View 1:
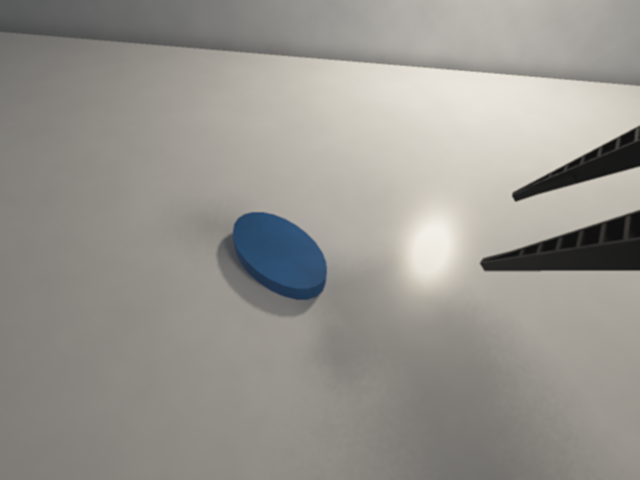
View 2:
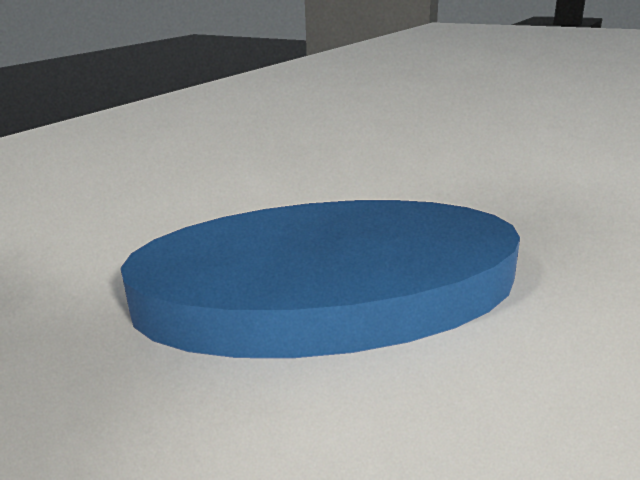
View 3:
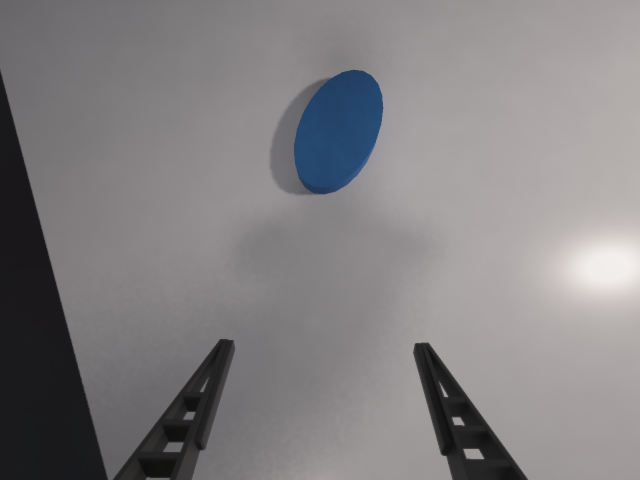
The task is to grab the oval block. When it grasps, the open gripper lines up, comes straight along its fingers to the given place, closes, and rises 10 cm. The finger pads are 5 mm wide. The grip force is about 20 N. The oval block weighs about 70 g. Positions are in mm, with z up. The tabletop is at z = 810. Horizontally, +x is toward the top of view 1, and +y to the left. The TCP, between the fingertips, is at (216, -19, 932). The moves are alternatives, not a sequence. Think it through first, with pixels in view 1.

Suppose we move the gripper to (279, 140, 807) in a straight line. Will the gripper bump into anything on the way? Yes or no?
Path of the gripper's tip: (499, 227) to (248, 283)
Height above the table: 122 mm to -3 mm
After 182 mm, a finger hits the oval block at (300, 253).
Answer: Yes

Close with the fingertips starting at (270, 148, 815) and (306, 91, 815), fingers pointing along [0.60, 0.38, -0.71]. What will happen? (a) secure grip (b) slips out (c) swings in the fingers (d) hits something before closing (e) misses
Open fingertips: (237, 284) and (306, 257)
Their height above the table: 5 mm
Way in: a finger hits the oval block at (318, 257).
Answer: d
